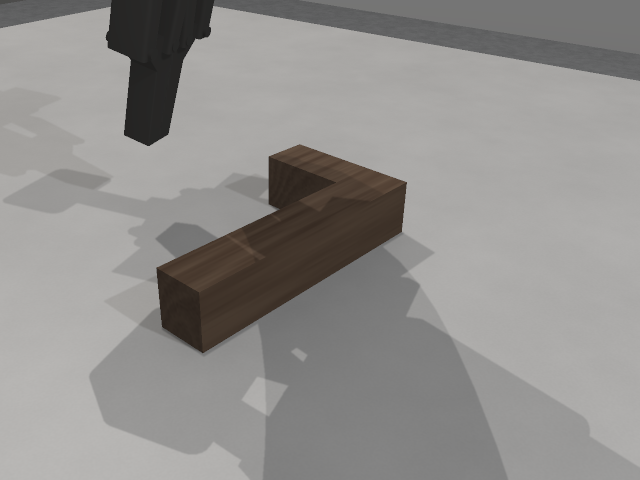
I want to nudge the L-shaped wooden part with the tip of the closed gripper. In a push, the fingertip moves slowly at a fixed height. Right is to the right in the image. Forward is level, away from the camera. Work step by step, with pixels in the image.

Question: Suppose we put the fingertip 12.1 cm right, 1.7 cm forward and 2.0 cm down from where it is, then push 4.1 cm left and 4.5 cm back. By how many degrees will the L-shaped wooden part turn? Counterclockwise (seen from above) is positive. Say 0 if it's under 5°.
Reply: Center of mass: (302, 229)
Path: (420, 170) to (332, 212)
The line of the push goes through the center of mass.
That leaves almost no lever to turn it.
Answer: 0
